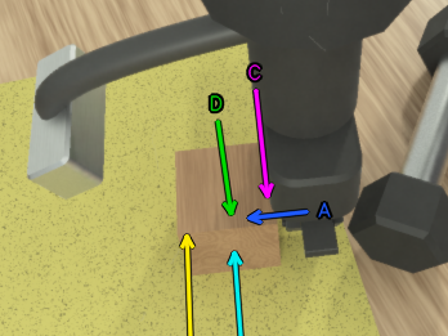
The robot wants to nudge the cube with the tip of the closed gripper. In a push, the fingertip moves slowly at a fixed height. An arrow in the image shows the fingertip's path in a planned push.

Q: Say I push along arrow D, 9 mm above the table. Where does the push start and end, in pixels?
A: From (217, 121) to (231, 213)

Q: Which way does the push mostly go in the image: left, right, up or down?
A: down

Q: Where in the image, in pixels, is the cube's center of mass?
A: (229, 209)

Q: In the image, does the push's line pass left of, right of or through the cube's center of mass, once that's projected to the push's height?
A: Through it

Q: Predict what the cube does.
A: It slides along with almost no turn.
